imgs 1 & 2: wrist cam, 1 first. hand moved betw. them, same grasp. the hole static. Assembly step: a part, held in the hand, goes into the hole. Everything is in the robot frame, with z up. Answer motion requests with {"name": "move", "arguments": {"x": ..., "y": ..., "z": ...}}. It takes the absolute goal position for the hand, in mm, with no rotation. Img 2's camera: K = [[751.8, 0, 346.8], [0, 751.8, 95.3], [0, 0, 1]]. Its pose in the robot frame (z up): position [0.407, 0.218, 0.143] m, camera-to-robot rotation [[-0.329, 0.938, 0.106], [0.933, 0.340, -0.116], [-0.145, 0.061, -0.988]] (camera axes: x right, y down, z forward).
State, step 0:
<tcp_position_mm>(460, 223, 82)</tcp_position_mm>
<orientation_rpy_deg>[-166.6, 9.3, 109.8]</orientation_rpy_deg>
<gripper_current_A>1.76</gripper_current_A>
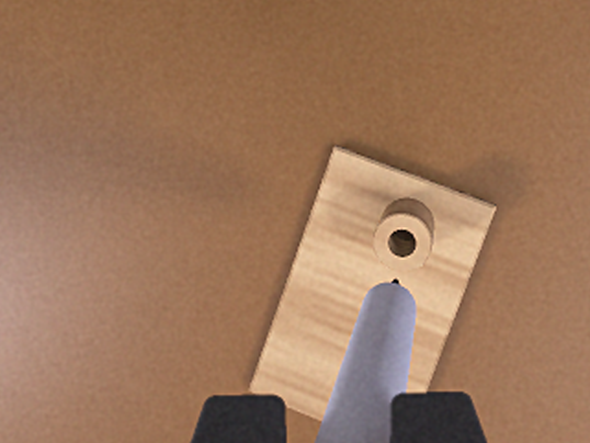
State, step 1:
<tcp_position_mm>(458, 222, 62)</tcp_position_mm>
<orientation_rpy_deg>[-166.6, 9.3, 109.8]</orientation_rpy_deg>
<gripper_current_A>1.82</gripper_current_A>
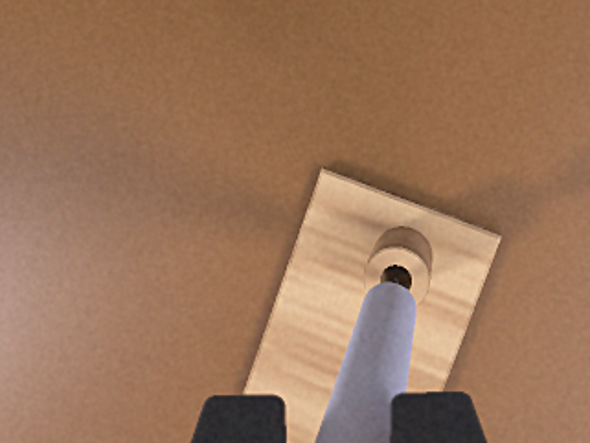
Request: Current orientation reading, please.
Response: [-166.6, 9.3, 109.8]
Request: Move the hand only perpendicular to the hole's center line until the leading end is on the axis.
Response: {"name": "move", "arguments": {"x": 458, "y": 222, "z": 62}}
